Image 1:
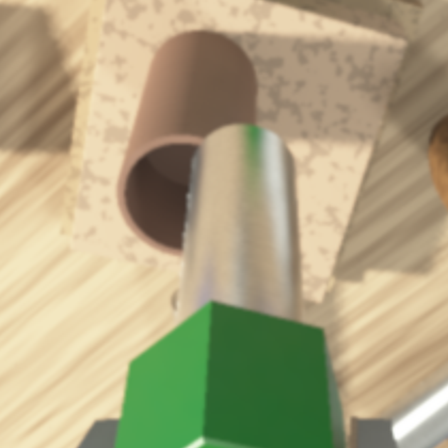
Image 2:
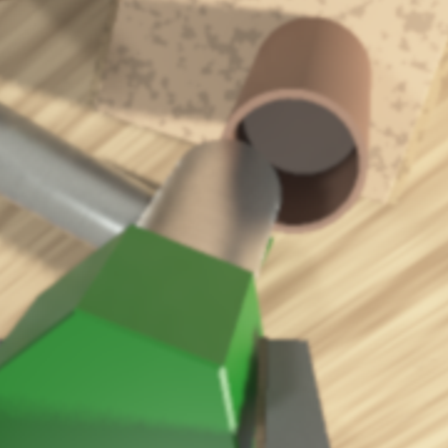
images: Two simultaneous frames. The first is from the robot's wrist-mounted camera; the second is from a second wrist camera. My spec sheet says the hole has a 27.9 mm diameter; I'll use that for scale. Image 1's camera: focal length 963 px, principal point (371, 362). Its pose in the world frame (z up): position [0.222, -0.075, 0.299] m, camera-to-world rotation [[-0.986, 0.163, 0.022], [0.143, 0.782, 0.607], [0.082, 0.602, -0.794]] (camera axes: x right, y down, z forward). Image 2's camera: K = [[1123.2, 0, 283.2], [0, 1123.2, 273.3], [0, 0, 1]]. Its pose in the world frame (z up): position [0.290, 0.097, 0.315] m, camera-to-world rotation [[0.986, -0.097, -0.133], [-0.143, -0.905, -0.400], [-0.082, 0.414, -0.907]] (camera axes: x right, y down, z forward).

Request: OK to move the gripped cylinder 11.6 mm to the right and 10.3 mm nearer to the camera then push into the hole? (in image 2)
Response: Not yet. Swing the gripped cylinder's tail end 3° further from the camera, pivoting on its tip. Then make that move, and slide it straight in.
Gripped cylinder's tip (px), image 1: (244, 171)
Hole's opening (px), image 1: (185, 198)
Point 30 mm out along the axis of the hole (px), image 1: (175, 266)
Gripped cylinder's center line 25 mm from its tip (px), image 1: (243, 231)
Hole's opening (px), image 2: (291, 163)
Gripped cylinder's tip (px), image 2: (224, 193)
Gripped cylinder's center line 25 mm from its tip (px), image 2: (206, 232)
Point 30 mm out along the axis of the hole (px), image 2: (279, 217)
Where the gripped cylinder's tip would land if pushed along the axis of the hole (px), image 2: (224, 191)
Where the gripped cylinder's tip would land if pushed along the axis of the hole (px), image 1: (244, 170)
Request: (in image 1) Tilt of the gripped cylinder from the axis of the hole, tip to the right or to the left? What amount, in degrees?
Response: 1° left
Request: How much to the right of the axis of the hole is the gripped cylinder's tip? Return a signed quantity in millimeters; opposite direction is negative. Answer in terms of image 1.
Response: 12.6
